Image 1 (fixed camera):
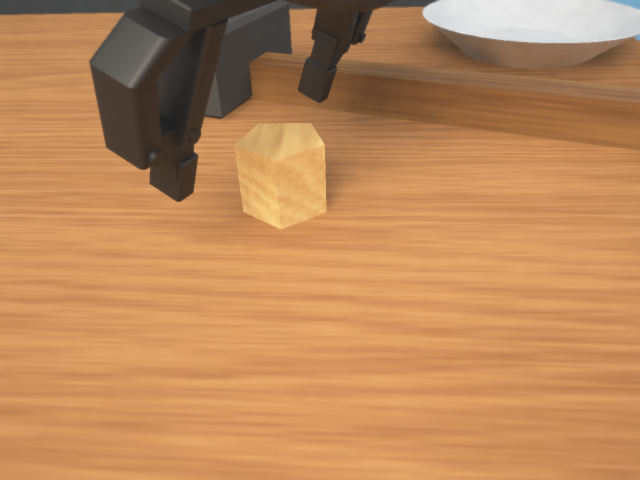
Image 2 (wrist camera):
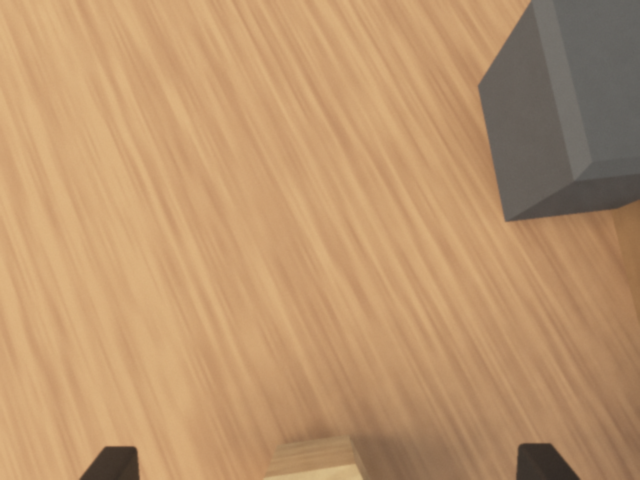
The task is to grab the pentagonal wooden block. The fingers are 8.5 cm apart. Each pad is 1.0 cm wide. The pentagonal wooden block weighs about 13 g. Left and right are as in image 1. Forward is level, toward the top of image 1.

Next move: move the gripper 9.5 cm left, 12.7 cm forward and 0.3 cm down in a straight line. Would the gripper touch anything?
Yes
